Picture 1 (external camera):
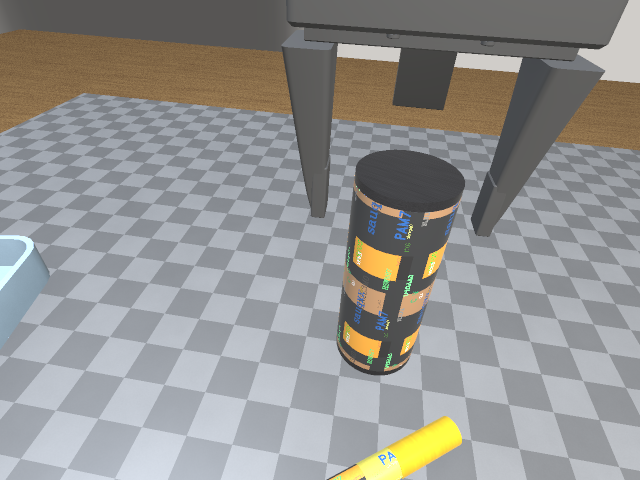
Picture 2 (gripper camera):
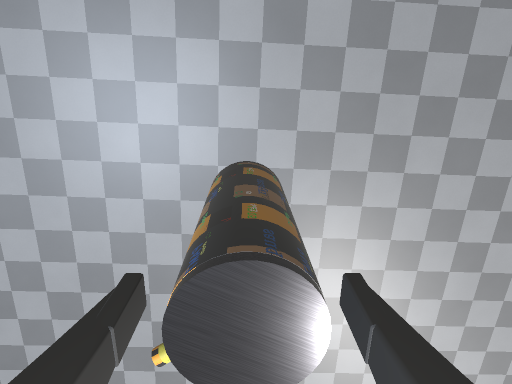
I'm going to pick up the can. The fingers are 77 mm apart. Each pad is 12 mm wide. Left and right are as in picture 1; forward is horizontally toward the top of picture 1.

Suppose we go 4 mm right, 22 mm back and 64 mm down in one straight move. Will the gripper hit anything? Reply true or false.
true
